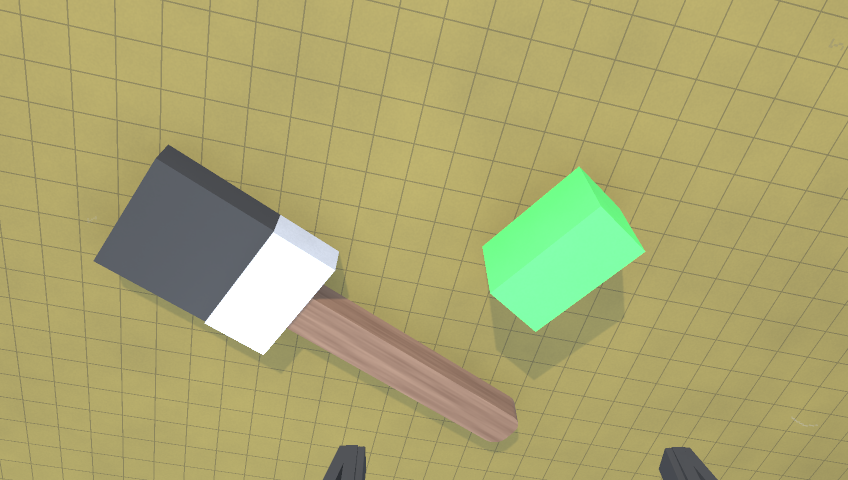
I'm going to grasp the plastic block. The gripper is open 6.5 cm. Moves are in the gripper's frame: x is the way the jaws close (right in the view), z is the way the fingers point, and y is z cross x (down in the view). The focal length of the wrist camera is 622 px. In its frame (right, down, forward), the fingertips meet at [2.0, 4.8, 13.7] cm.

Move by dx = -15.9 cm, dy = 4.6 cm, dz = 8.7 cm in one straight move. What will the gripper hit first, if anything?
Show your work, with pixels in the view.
Path of the gripper's tip: [514, 456] to [48, 350]
Height above the table: 10.9 cm to 2.2 cm
Nothing is in the way.
Answer: Nothing

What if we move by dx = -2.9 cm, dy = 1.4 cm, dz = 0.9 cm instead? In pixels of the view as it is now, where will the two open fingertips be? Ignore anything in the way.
[252, 466] and [520, 467]

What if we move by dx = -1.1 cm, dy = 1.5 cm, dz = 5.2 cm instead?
[344, 350] and [557, 352]

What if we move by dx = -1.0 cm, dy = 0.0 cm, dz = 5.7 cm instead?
[345, 300] and [562, 302]

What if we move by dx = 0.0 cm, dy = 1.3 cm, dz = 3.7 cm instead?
[377, 380] and [608, 382]

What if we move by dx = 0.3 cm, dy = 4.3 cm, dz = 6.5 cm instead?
[393, 388] and [581, 389]

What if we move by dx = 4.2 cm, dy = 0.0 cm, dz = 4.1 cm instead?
[529, 337] and [762, 339]

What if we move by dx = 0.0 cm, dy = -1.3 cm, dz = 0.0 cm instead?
[363, 415] and [673, 417]
